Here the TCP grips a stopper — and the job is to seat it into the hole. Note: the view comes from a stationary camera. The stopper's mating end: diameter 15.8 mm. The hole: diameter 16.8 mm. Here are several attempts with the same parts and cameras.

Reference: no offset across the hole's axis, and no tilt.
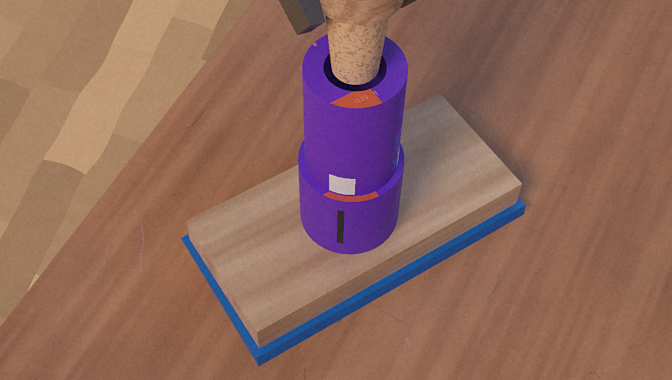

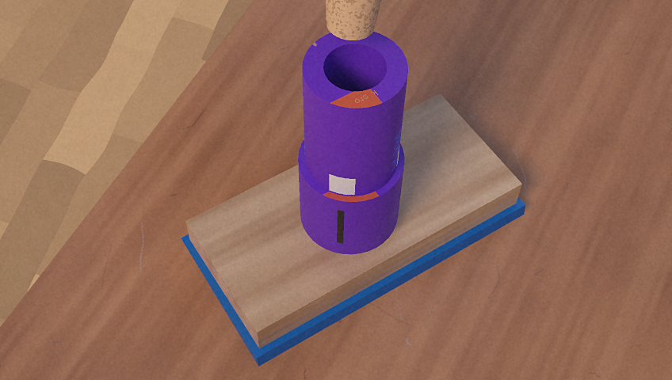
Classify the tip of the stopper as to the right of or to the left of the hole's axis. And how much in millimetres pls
2 mm left
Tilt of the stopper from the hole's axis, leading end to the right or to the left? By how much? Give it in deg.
3° left
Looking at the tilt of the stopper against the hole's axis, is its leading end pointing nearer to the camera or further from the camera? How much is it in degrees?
6° nearer
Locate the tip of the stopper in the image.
[350, 24]
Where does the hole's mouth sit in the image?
[355, 67]
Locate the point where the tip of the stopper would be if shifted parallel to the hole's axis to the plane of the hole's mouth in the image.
[349, 55]
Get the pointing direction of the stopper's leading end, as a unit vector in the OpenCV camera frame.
[-0.07, 0.64, 0.76]
